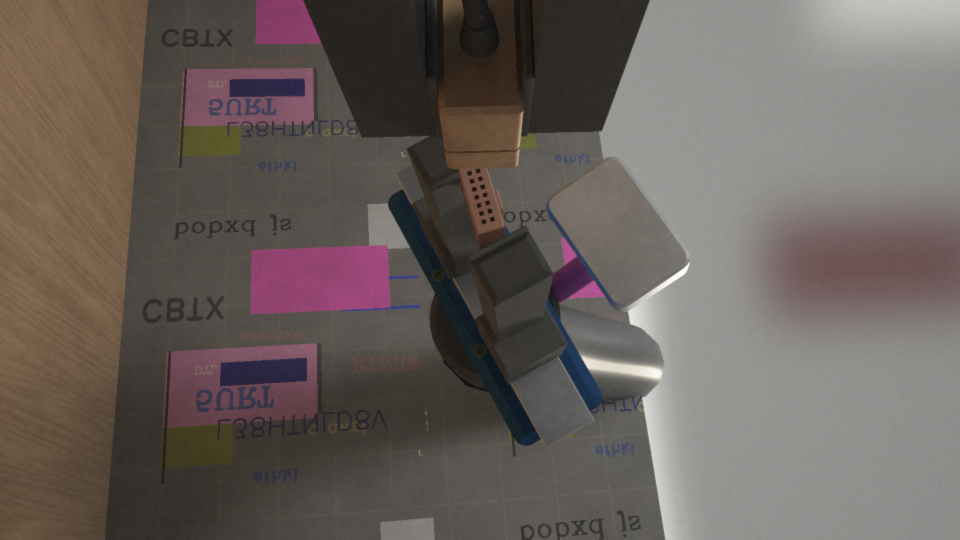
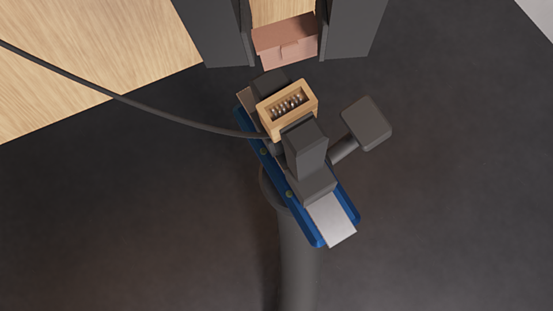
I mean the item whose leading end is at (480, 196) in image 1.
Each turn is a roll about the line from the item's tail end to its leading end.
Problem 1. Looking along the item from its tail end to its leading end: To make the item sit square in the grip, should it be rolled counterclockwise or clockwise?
clockwise
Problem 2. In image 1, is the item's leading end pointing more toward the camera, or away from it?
toward
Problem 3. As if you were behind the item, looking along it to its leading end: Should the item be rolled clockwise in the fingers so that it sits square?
yes
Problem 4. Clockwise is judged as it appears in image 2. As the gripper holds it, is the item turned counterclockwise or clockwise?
counterclockwise
